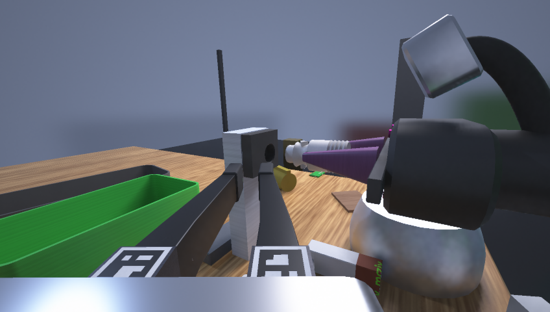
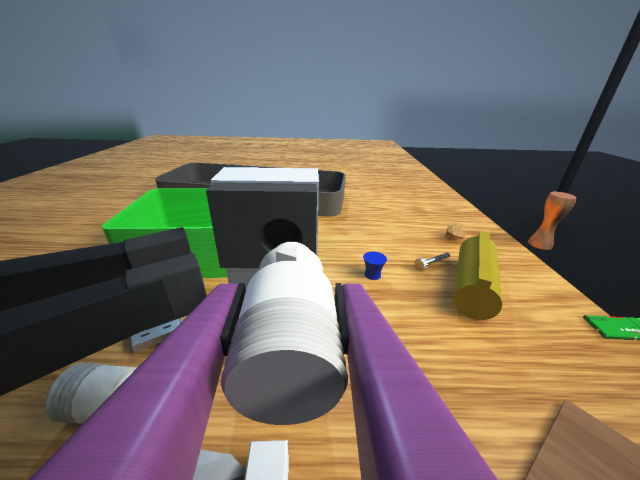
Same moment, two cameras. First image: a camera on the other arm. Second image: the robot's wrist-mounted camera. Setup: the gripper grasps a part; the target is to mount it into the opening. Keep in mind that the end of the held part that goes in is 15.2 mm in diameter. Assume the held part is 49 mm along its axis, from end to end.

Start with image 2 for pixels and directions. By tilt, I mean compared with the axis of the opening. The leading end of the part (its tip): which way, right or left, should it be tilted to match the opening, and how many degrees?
Right, 2°
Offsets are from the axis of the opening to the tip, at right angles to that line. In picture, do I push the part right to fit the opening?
No
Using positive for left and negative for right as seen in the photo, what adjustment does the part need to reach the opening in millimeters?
+5.1 mm
